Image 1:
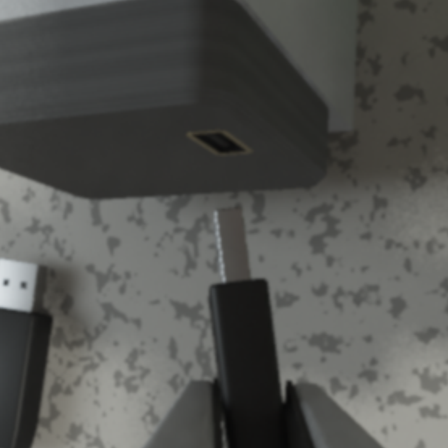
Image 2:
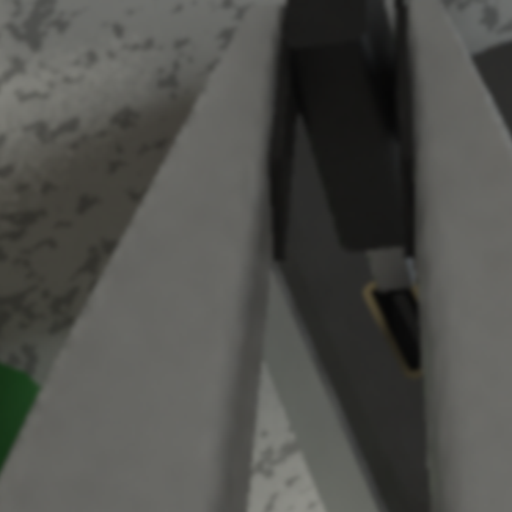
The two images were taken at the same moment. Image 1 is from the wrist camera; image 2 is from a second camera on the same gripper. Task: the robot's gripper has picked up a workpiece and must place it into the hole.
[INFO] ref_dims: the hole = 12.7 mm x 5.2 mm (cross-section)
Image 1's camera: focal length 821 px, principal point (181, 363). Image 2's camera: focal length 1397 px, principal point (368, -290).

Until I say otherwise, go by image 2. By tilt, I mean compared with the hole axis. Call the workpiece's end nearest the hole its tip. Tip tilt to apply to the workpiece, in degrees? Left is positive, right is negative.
+9°
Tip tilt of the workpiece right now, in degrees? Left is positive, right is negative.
-9°
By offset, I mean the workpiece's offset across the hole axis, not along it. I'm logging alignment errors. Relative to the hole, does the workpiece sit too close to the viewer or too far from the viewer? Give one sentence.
It sits too far from the viewer.
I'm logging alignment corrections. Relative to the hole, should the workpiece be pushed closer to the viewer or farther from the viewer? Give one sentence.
It should be pushed closer to the viewer.
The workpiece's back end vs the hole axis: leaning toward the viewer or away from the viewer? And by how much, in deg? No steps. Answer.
3° toward
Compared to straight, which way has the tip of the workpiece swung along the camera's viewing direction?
Away from the camera
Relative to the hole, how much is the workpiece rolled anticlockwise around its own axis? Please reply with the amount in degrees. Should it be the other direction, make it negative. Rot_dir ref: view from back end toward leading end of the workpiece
-23
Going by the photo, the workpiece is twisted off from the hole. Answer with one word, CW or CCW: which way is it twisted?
CW
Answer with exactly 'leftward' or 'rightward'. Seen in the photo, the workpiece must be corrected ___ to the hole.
rightward
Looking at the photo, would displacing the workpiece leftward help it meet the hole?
No
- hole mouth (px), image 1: (220, 143)
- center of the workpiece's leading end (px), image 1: (227, 216)
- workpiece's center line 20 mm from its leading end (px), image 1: (242, 336)
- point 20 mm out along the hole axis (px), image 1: (216, 266)
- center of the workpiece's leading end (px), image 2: (394, 245)
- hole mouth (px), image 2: (407, 323)
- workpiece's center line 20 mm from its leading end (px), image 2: (367, 143)
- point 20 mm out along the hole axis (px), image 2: (407, 219)
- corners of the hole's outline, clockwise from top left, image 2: (368, 290), (405, 276), (448, 357), (410, 374)
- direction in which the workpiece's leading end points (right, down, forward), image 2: [0.17, 0.81, 0.57]
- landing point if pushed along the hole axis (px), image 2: (395, 302)
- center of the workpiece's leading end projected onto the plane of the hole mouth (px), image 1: (229, 148)
